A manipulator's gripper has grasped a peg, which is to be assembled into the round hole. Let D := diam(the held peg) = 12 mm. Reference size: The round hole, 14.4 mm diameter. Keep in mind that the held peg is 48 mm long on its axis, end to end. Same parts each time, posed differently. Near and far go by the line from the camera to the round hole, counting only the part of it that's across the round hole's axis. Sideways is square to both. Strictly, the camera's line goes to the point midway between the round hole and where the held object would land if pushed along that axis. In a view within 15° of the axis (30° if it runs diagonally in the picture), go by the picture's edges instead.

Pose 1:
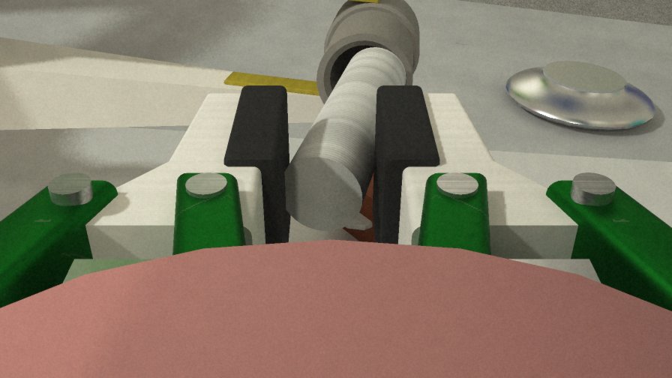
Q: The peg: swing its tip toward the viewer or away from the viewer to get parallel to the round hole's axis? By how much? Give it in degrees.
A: away, 6°
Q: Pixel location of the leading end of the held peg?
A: [376, 76]
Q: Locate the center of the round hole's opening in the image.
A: [364, 81]

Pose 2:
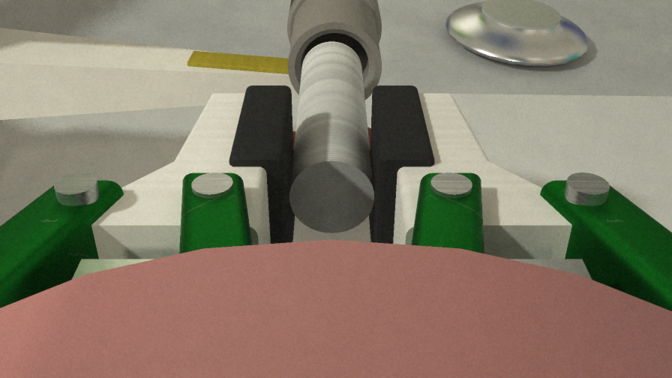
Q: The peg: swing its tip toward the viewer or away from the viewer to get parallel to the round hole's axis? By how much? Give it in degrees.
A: 0°
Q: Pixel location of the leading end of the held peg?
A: [331, 70]
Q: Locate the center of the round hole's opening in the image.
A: [334, 68]

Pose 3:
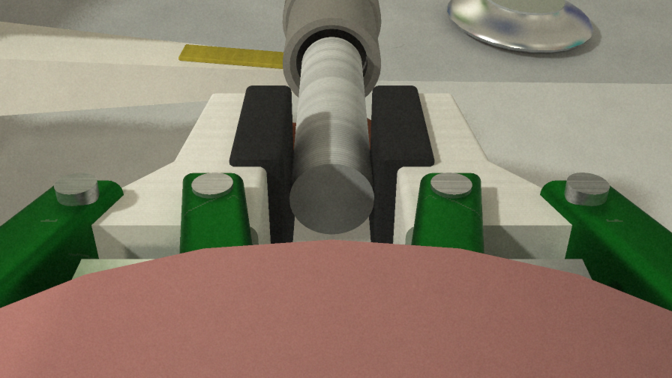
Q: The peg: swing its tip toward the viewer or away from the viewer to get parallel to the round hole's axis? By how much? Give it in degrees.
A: 0°
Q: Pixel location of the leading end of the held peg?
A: [331, 65]
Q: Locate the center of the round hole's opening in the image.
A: [331, 65]

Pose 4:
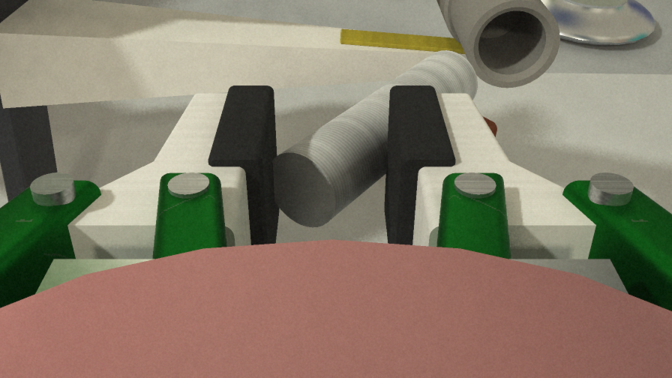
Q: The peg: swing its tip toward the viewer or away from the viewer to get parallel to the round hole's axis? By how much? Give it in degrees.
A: toward, 19°
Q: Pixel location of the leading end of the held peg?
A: [448, 80]
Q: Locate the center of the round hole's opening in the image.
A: [513, 45]

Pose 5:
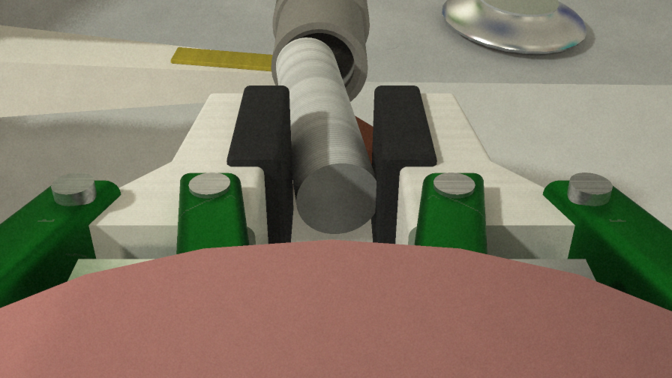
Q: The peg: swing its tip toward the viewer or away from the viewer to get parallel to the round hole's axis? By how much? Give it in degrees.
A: toward, 1°
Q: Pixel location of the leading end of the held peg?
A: [306, 66]
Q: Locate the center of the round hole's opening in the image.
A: [319, 68]

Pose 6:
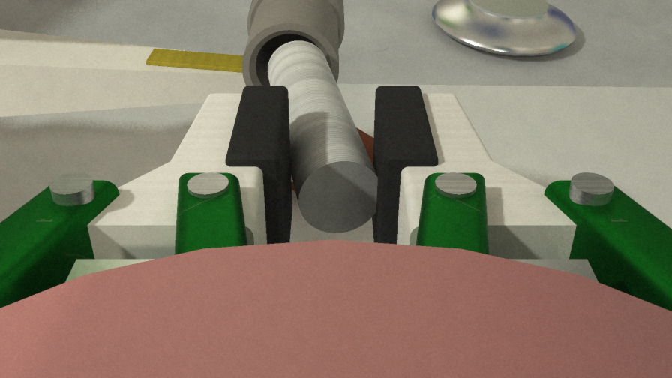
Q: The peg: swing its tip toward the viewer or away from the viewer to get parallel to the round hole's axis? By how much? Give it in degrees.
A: toward, 2°
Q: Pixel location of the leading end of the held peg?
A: [297, 69]
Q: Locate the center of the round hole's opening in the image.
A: [290, 69]

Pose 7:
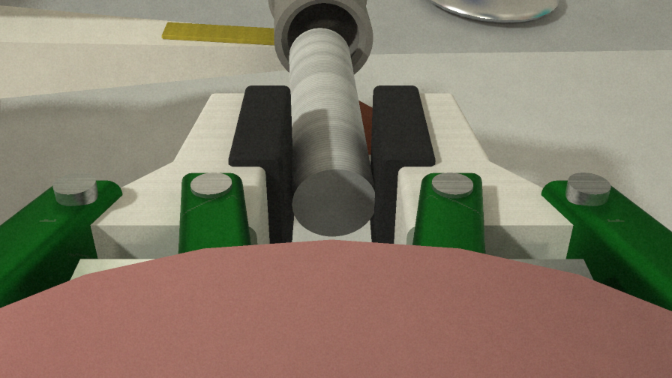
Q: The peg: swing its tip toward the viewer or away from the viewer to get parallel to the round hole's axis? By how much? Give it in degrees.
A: away, 1°
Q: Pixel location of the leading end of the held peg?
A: [319, 56]
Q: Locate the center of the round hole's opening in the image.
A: [323, 40]

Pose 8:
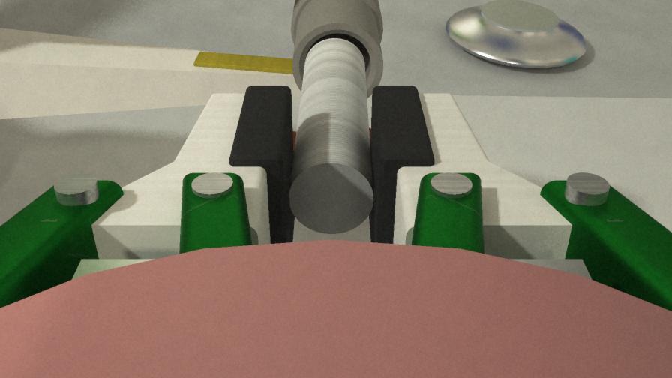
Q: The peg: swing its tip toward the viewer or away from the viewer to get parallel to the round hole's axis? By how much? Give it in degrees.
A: away, 1°
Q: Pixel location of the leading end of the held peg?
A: [334, 67]
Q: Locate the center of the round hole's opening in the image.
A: [337, 67]
